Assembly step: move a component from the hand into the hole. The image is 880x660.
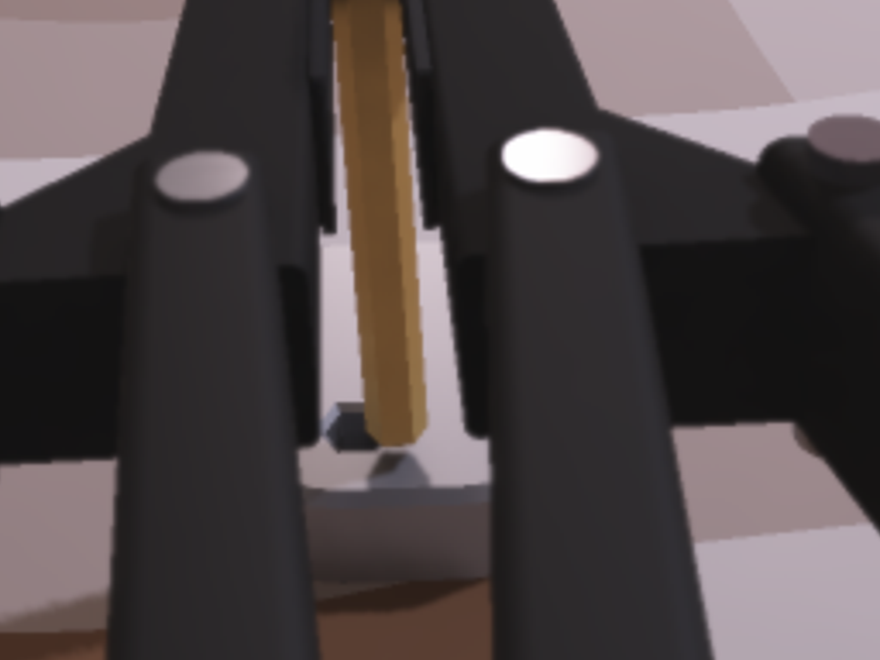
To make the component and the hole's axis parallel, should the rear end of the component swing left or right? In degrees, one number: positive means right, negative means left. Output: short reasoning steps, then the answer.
Lower end at (397, 431)
30 mm back along its center line: (375, 135)
If it were straight, that would be at (389, 152)
The difference has a component of 12.7 px left
At about 12.12 px/mm, that's 12.7 / 12.12 = 1.0 mm
Its rear end leans asin(1.0 / 30) = 2° that way, so its lower end points right
Answer: 2
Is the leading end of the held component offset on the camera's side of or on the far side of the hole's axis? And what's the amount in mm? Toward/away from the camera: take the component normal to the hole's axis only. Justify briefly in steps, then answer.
Lower end at (397, 431), hole at (356, 426)
Gap along the axis ≈ 1.7 mm
Pushed straight in, it lands at (397, 445)
Its miss has a component of 20.2 px towards the camera
Scale that way ≈ 7.98 px/mm
Offset = 20.2 / 7.98 = 2.5 mm
Answer: 2.5 mm to the camera's side
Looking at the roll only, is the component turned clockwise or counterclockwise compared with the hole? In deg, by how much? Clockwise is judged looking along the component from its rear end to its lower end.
0°
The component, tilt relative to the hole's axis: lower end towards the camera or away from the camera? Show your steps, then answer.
If it were straight, the component would be seen about 46° from end-on
It's seen about 52° from end-on
Its rear end leans 52 - 46 = 6° away from the camera, so its lower end points towards the camera
Answer: towards
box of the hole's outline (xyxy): [326, 406, 386, 447]
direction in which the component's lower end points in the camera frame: [0.08, 0.93, 0.36]
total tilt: 6°
